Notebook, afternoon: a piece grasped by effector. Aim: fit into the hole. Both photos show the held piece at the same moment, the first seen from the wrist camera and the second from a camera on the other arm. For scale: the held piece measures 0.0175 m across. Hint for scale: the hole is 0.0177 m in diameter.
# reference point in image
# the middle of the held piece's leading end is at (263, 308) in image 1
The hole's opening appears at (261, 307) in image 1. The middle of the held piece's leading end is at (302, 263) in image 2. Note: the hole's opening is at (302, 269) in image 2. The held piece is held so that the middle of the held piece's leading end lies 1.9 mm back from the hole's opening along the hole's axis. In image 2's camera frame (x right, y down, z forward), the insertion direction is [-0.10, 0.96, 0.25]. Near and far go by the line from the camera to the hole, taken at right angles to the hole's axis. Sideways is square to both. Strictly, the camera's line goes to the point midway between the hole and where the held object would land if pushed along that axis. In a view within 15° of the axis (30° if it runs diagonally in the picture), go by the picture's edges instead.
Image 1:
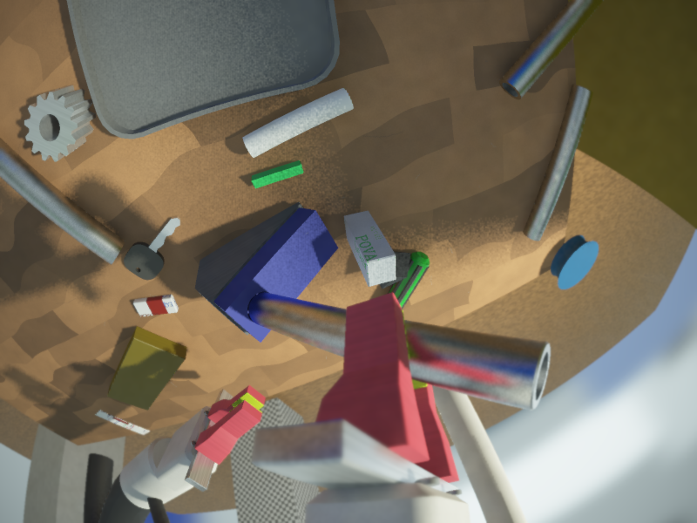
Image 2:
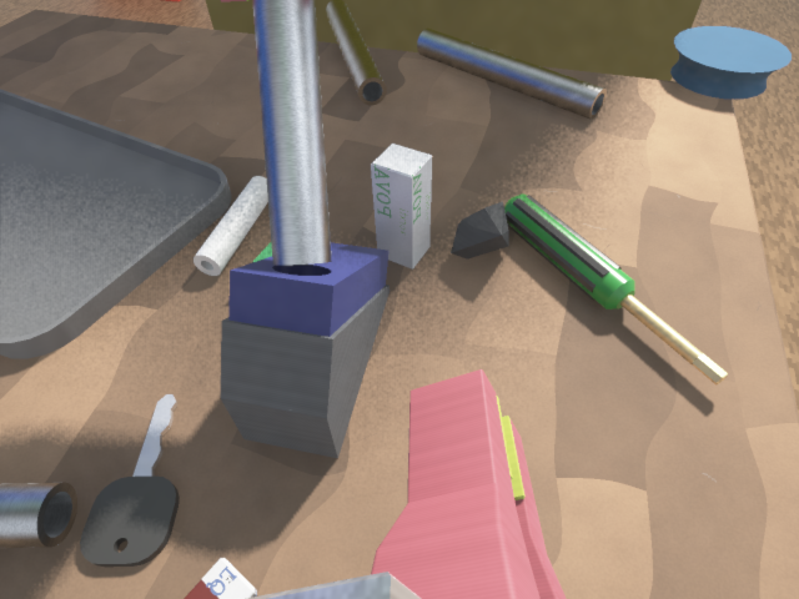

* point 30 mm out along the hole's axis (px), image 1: (296, 329)
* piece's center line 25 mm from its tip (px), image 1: (290, 317)
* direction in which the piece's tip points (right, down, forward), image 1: [-0.69, -0.03, 0.72]
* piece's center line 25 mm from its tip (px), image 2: (296, 179)
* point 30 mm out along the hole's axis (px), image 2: (308, 167)
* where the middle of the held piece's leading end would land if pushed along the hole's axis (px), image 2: (302, 269)
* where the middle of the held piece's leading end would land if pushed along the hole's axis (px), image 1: (261, 307)

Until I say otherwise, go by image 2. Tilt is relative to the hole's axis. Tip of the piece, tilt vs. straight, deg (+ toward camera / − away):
9°

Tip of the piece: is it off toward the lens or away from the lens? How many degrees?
Toward the lens, 9°

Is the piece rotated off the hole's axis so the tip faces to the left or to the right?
right
